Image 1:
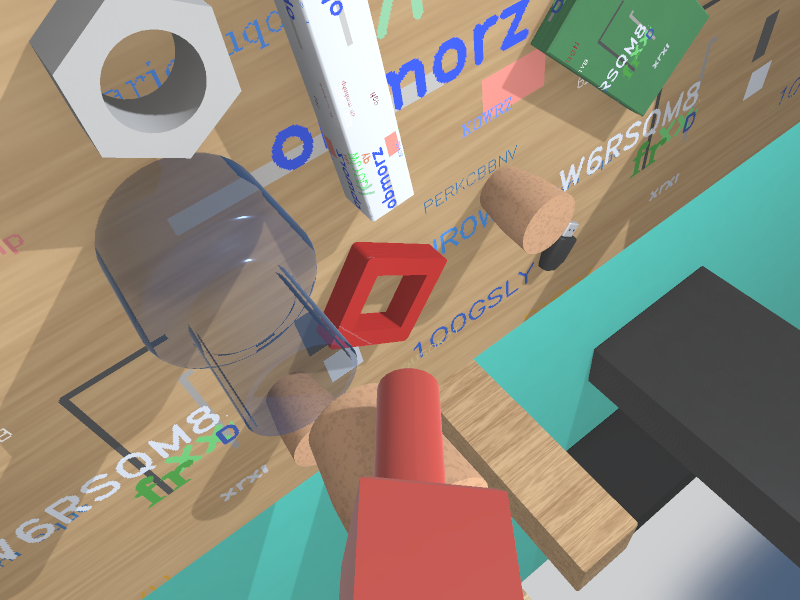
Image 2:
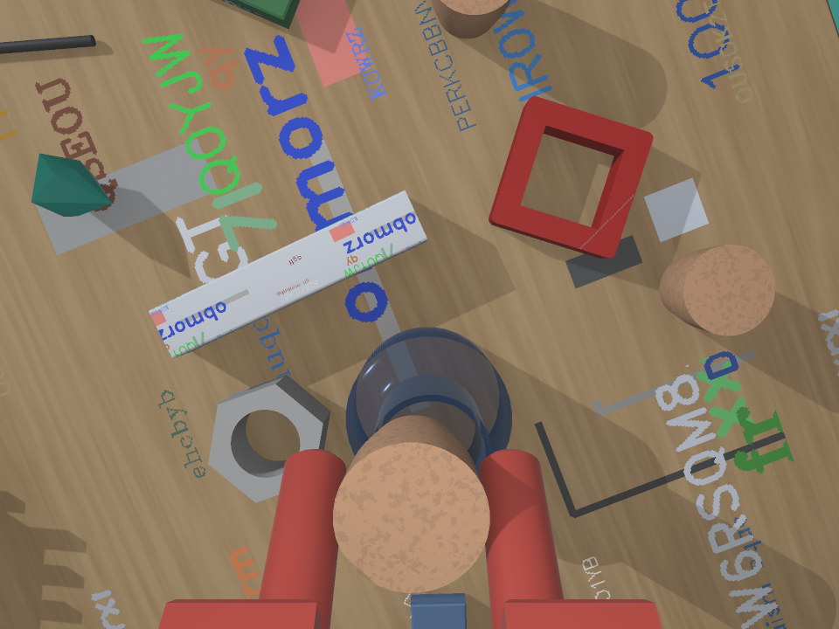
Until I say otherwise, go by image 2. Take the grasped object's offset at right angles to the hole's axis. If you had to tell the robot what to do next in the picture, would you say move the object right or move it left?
I'd say move it right.
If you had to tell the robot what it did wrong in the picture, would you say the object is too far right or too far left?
I'd say it's too far left.
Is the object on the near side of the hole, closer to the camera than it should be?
Yes
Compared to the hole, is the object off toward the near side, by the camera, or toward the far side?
Toward the near side, 2.9 mm.
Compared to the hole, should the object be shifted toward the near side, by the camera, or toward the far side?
Toward the far side, 2.9 mm.
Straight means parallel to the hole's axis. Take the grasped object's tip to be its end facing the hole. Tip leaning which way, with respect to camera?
Toward the camera.
